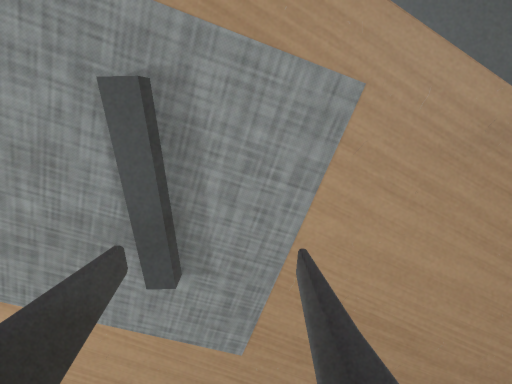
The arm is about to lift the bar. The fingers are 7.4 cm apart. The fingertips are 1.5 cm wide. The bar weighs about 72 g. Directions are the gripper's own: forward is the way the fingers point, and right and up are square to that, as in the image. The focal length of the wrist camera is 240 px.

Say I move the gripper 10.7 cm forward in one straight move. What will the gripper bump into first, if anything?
The table

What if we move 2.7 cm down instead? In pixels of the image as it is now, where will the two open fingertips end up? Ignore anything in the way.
(135, 306) and (292, 308)

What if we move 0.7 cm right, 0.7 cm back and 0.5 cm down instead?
(136, 279) and (315, 282)

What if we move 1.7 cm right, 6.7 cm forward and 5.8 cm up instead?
(193, 110) and (315, 113)

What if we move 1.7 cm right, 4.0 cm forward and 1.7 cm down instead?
(190, 241) and (311, 243)

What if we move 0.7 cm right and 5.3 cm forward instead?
(178, 206) and (293, 209)

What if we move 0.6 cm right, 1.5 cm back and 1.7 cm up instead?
(114, 243) and (325, 247)

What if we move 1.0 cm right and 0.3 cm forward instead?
(151, 254) and (317, 257)
